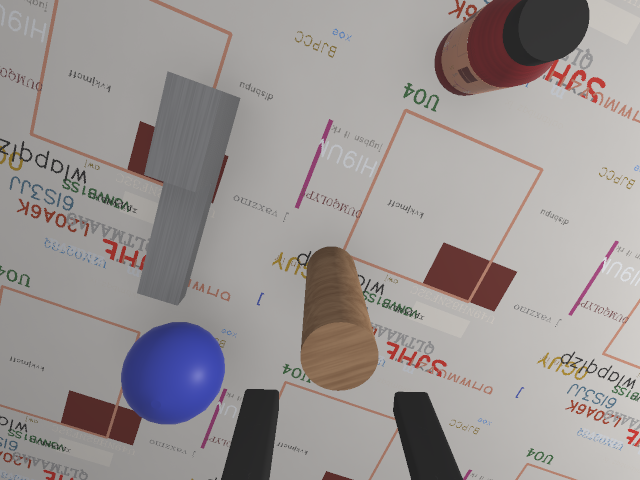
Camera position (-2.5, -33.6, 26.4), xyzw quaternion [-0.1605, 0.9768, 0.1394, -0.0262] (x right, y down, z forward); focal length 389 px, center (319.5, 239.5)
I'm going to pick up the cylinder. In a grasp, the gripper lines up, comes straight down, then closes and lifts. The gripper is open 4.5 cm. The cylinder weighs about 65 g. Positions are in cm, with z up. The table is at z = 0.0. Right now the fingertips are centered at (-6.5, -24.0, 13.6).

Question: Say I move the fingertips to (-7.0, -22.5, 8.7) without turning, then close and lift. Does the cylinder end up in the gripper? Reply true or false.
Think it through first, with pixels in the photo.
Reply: Open fingertips: (289, 362) and (375, 364)
Their height above the table: 8.7 cm
Way in: clear.
The fingers overlap it by 2.5 cm from their tips.
They meet a corner or a slope.
That's too steep for friction to hold.
Answer: false

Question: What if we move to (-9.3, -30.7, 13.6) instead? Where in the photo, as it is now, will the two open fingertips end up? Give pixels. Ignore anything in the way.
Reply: (411, 271) and (538, 273)

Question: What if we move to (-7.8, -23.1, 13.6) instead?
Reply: (304, 426) and (416, 428)

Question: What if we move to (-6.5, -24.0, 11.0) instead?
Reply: (284, 361) and (382, 363)

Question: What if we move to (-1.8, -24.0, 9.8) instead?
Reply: (191, 320) and (286, 322)

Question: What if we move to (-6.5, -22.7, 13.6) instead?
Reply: (269, 426) and (381, 428)

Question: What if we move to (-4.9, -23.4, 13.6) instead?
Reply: (236, 402) and (350, 404)

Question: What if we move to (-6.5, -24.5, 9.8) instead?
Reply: (289, 338) and (382, 340)
